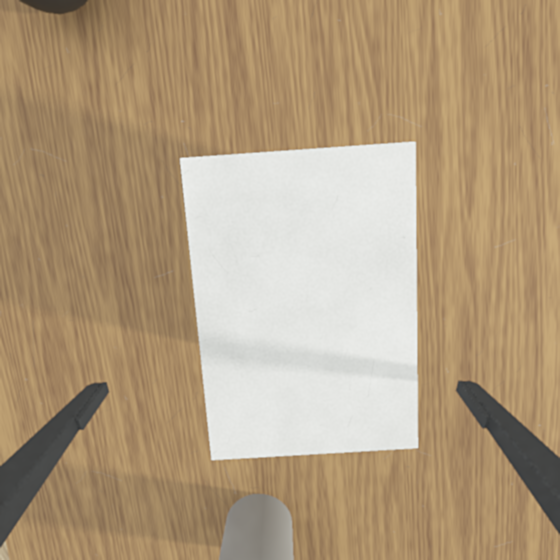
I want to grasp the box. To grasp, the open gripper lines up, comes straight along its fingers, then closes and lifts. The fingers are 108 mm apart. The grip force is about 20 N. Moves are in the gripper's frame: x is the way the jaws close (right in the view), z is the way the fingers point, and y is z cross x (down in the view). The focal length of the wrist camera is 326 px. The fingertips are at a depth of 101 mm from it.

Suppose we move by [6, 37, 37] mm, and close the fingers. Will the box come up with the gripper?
No.

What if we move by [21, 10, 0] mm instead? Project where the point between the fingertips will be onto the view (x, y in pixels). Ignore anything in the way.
[345, 410]

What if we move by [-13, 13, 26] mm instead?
[249, 367]
